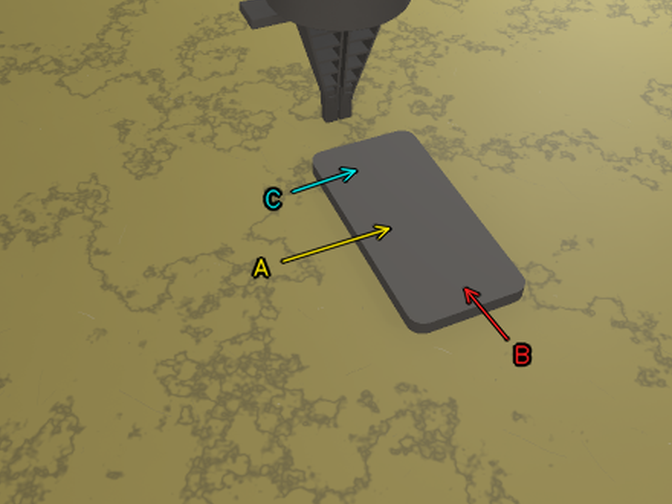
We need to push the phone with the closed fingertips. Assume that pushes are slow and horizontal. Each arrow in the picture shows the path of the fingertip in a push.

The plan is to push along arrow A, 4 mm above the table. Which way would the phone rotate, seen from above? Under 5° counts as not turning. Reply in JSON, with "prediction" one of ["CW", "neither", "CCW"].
{"prediction": "neither"}
